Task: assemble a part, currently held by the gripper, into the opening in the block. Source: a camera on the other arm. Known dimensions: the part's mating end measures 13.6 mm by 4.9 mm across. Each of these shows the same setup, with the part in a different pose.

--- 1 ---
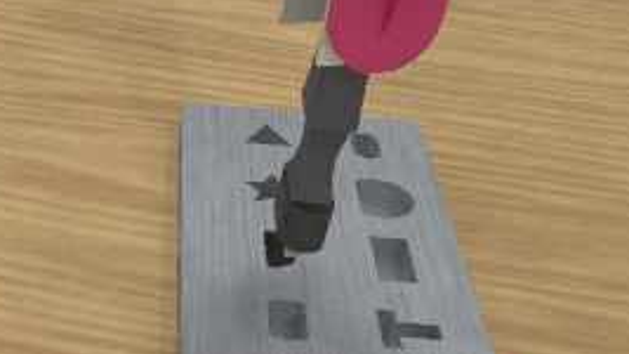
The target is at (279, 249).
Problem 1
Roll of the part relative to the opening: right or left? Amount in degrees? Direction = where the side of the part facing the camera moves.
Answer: left, 1°

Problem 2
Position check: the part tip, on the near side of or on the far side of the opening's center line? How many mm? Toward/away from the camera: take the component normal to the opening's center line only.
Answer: near side, 5.7 mm

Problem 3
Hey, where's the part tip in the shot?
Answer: (292, 243)

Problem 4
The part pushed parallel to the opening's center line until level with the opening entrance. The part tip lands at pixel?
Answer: (288, 264)

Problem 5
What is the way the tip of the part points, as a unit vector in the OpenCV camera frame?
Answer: [-0.11, 0.79, 0.60]

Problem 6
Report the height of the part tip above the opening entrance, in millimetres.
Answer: 6.1 mm

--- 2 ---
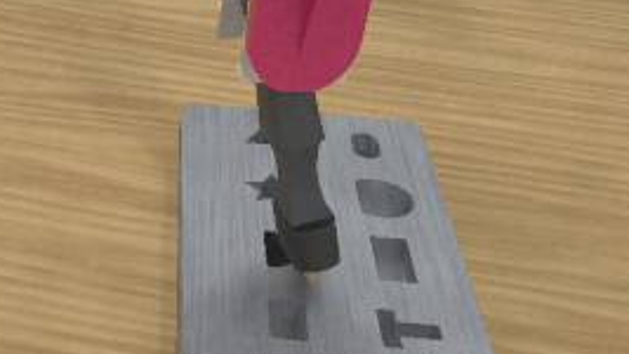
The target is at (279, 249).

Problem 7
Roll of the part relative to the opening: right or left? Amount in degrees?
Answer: right, 11°

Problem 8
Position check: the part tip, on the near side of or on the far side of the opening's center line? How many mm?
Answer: near side, 8.0 mm

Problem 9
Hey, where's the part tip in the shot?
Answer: (311, 268)

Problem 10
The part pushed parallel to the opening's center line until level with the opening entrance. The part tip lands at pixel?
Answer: (309, 274)

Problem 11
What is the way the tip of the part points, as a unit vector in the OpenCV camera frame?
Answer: [0.23, 0.84, 0.49]

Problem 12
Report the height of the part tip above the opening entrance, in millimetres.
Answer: 1.8 mm

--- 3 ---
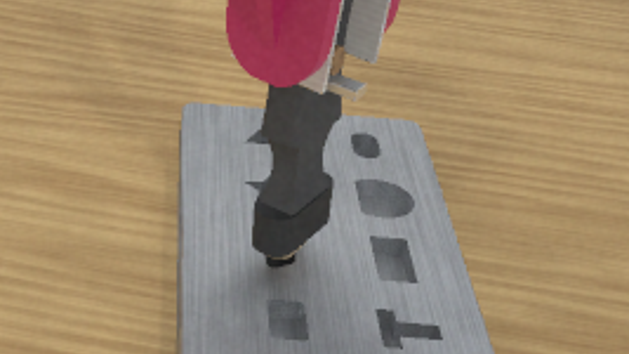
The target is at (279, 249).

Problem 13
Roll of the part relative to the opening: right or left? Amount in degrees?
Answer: left, 38°

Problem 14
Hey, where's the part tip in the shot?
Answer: (289, 247)

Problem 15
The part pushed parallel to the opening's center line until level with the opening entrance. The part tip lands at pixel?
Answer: (288, 250)

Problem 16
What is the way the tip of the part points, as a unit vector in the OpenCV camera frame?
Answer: [0.04, 0.75, 0.66]

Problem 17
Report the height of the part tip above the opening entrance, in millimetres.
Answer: 0.9 mm

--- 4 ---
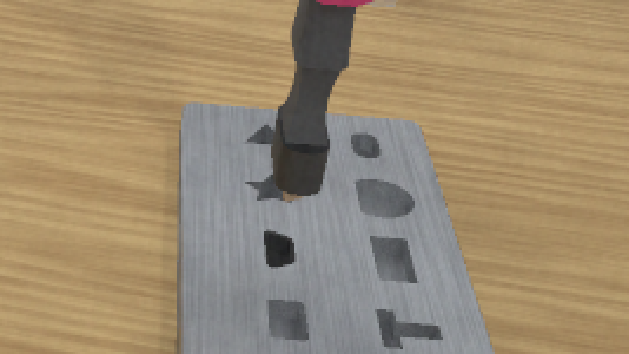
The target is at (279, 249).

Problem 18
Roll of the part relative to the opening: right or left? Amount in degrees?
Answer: 0°

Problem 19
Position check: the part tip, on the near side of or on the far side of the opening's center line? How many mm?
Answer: 0.0 mm

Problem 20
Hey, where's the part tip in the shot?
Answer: (291, 187)

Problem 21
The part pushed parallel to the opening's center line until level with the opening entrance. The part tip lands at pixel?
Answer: (279, 249)

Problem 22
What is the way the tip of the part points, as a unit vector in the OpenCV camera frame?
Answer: [-0.05, 0.78, 0.62]

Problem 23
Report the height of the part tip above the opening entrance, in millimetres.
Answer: 17.8 mm

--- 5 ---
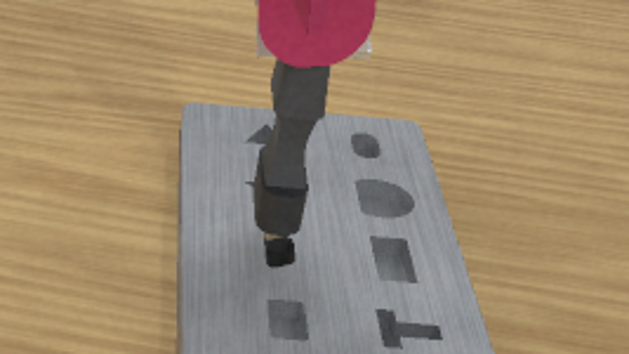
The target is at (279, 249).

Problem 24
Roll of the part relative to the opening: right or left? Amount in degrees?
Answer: 0°

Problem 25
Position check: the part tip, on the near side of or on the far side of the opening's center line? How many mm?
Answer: far side, 3.5 mm

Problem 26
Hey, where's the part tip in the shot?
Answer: (272, 225)

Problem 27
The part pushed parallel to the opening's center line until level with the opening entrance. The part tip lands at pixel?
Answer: (270, 239)

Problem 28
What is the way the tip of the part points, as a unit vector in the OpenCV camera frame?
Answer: [-0.05, 0.77, 0.63]

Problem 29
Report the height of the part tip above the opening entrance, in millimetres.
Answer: 4.2 mm

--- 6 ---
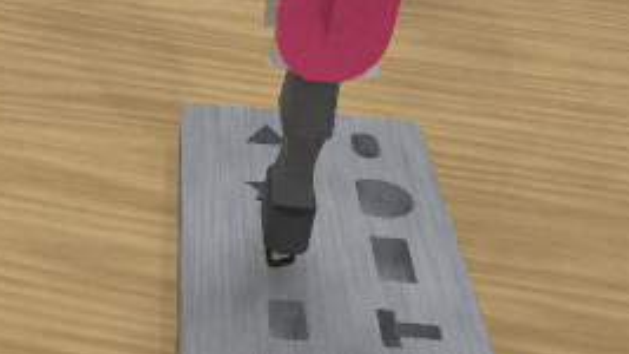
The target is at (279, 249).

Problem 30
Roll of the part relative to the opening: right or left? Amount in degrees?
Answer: 0°

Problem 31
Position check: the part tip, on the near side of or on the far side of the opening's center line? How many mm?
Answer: far side, 0.1 mm

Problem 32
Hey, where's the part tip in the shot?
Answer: (280, 245)

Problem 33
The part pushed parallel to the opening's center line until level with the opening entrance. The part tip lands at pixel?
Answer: (279, 249)

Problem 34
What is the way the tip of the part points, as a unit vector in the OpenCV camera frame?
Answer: [-0.05, 0.78, 0.62]

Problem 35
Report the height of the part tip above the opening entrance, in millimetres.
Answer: 1.2 mm
